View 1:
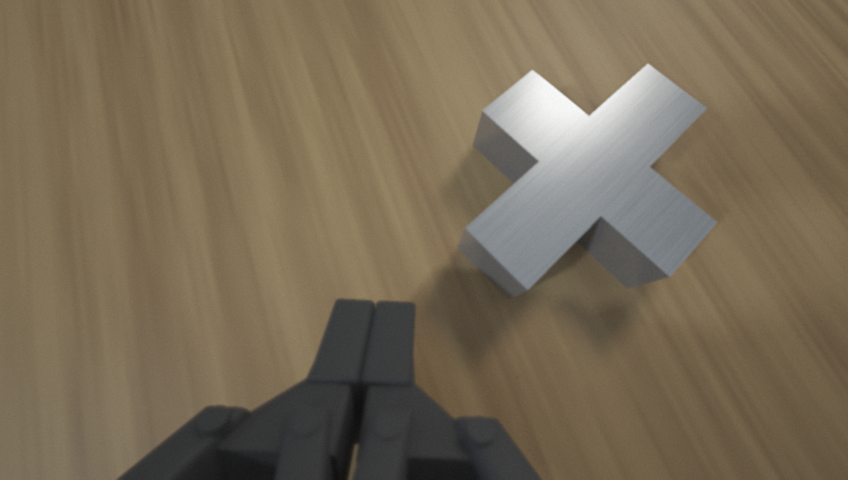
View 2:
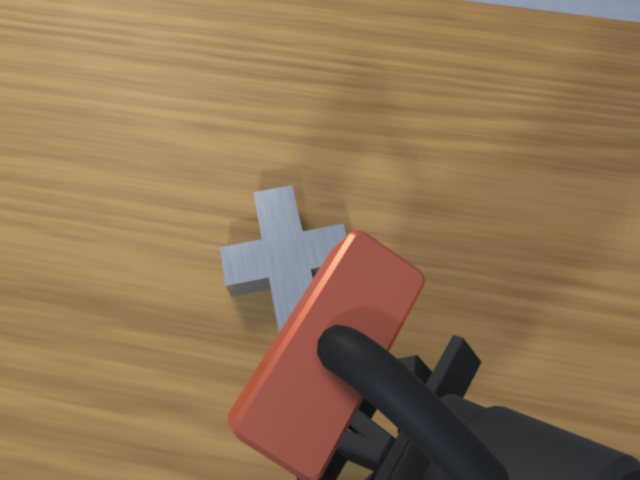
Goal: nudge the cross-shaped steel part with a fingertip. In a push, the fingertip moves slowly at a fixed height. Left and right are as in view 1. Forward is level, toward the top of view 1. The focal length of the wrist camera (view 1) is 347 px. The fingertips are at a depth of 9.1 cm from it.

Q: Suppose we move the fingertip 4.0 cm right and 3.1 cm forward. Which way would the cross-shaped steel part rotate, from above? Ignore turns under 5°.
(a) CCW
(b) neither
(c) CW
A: b
